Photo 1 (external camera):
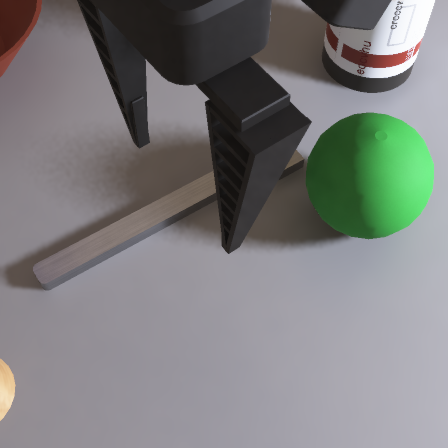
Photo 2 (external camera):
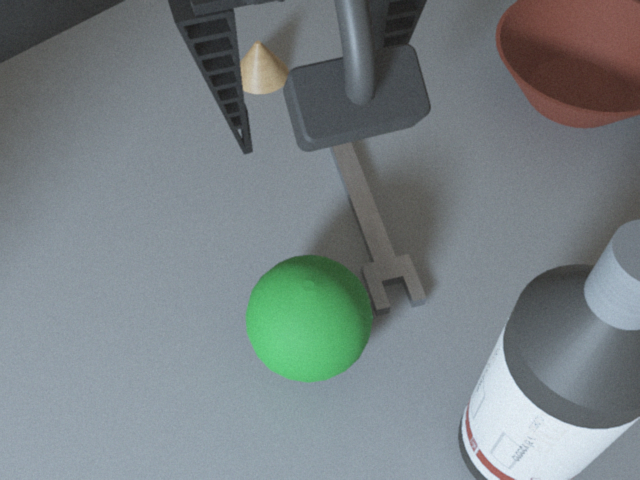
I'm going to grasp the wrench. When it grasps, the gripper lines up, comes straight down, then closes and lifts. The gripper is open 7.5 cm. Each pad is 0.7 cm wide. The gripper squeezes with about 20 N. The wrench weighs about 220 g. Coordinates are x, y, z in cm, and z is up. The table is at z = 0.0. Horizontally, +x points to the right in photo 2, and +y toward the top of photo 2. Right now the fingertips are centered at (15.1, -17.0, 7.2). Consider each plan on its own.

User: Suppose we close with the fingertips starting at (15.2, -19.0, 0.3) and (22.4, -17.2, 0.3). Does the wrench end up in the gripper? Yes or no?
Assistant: Yes

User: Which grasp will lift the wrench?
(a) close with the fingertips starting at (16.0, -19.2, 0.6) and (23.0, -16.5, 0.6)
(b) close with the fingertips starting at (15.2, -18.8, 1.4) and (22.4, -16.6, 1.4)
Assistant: (a)

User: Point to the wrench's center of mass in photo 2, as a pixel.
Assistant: (363, 208)
